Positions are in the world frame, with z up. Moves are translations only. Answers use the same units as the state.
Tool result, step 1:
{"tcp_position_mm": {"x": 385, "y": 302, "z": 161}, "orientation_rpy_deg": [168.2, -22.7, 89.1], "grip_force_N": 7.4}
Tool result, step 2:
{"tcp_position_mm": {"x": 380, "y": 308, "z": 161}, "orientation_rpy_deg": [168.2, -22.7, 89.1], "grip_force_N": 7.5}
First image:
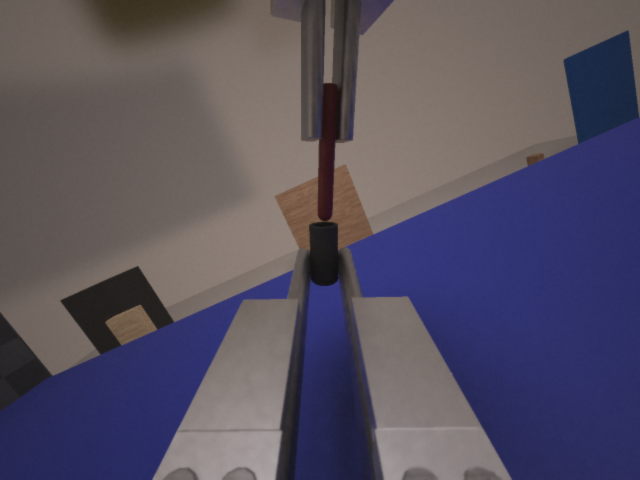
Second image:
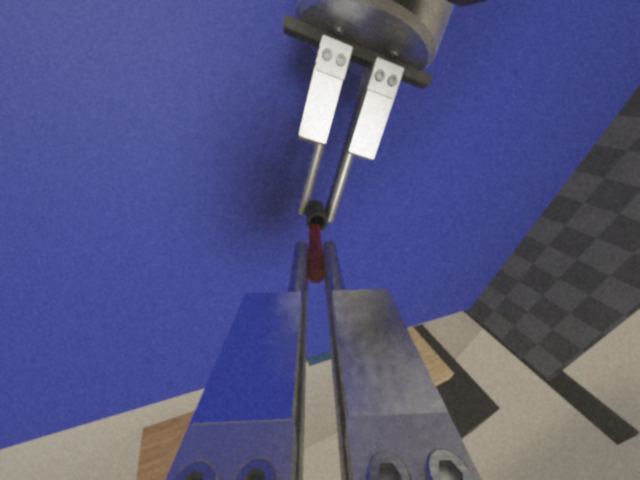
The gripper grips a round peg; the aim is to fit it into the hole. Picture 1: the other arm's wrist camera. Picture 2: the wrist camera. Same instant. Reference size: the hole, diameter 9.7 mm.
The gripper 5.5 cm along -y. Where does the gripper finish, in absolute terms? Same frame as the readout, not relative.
{"x": 380, "y": 253, "z": 161}
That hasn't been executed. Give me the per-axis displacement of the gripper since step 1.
{"x": -5, "y": 6, "z": 0}
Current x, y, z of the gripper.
{"x": 380, "y": 308, "z": 161}
